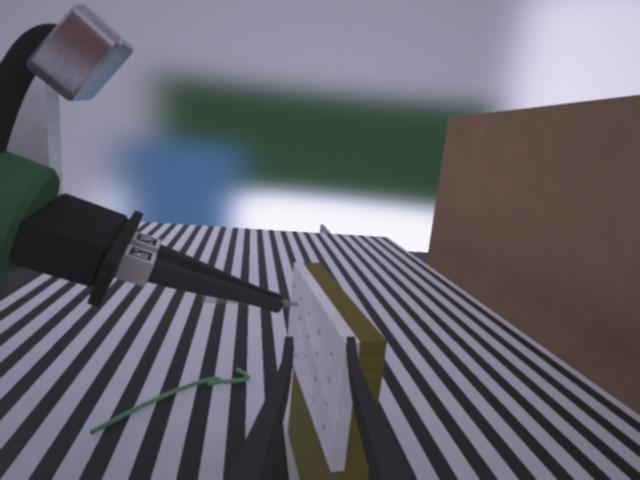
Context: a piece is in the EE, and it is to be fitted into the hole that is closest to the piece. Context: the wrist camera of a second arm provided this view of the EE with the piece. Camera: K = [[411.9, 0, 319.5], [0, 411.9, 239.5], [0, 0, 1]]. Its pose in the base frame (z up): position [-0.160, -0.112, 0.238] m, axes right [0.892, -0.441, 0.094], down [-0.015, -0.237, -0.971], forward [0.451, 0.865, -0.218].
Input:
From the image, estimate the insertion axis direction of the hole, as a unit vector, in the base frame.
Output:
[0.98, -0.21, 0.00]
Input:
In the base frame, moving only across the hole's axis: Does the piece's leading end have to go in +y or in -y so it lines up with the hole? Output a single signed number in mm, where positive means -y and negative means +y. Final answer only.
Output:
0
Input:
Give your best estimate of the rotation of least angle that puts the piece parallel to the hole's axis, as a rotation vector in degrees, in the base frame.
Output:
[-1, -3, 2]
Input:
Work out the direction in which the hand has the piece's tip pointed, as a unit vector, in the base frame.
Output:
[0.97, -0.25, -0.05]
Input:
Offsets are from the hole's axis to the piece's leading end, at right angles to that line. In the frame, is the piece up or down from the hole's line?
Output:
It's down from the line in the frame.
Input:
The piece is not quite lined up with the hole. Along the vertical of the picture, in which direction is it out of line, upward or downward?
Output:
Downward
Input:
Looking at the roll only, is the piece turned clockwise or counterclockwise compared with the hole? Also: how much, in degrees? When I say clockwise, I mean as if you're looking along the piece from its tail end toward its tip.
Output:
Hard to tell from this view: probably between 20 degrees clockwise and 39 degrees counterclockwise. I'd look again from closer, or from another side.
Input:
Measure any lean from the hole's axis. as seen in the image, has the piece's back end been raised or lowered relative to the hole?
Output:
it's been raised.
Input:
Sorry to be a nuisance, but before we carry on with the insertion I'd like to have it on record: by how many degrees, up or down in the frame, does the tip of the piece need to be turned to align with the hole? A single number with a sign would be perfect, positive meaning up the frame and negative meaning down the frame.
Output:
+4°
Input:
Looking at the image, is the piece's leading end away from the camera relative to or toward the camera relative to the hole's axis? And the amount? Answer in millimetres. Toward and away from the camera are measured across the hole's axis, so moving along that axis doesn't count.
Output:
Unclear from this view: somewhere between 8 mm toward and 6 mm away. I'd look again from closer, or from another side.
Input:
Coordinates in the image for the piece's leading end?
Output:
(297, 304)
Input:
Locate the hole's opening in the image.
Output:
(301, 299)
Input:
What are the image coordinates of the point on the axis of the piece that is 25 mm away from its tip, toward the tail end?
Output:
(261, 302)
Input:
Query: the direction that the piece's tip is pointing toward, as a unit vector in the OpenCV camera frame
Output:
[0.97, 0.09, 0.23]
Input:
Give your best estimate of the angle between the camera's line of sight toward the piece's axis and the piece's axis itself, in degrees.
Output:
79
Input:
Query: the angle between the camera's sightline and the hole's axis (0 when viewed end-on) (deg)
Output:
77
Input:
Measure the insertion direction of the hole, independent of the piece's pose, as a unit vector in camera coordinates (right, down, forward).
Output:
[0.96, 0.03, 0.26]
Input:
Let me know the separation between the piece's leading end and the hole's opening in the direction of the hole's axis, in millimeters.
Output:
2
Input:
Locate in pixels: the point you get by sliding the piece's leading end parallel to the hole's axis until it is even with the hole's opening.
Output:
(300, 304)
